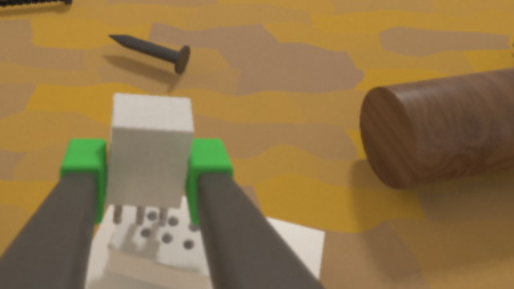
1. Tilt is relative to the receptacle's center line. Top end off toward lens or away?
away
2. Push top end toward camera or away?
toward
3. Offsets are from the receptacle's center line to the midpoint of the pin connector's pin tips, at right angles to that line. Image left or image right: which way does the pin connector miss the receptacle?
Image left
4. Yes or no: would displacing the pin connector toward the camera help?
Yes
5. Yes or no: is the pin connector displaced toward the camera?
No
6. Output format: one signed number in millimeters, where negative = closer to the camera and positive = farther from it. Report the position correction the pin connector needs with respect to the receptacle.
-1.6
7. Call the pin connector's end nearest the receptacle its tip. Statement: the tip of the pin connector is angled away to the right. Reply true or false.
false
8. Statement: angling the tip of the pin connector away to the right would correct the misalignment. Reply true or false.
true
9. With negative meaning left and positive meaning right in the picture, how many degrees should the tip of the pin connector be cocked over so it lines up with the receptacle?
5°
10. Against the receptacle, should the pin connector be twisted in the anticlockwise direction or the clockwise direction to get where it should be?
clockwise
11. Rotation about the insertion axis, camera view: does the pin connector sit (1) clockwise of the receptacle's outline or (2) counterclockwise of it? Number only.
2
